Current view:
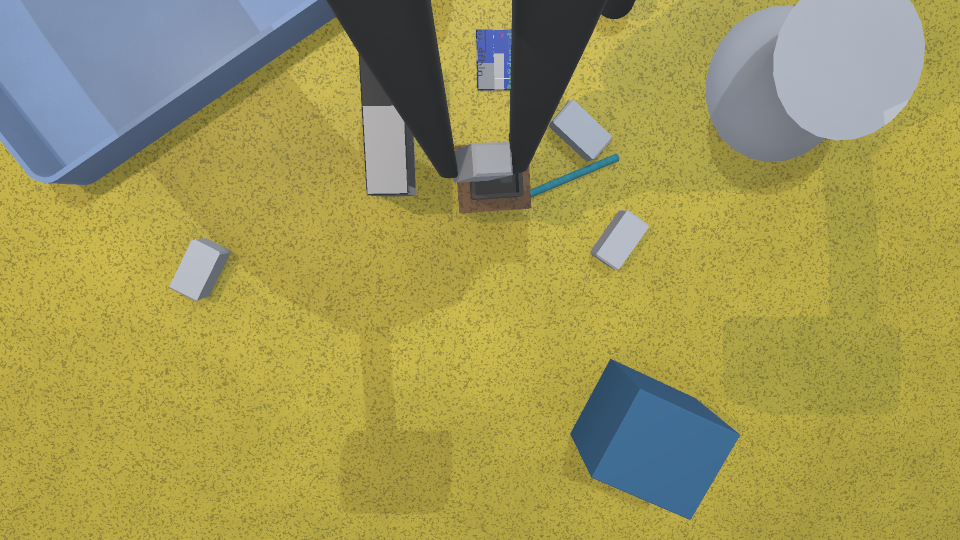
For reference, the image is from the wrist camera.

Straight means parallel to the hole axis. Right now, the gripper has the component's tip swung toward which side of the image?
Left
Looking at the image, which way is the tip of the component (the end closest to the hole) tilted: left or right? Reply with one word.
left
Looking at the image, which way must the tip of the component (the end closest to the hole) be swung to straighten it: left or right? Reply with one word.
right
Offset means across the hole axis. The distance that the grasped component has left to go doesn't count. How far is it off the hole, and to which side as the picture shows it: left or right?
12 mm to the left
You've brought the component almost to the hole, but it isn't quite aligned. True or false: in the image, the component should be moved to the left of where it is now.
False
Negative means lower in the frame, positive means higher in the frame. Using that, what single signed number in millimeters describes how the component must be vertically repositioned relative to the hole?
-2 mm
